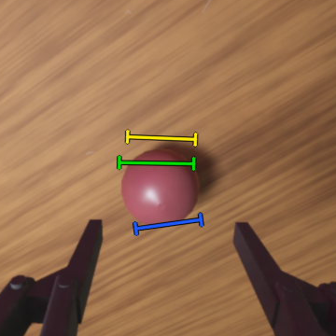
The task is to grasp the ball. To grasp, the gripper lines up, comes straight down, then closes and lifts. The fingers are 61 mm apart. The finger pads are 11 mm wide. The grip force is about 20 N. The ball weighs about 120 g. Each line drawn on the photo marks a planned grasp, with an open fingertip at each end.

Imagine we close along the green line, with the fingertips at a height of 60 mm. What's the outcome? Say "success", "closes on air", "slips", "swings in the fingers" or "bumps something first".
closes on air
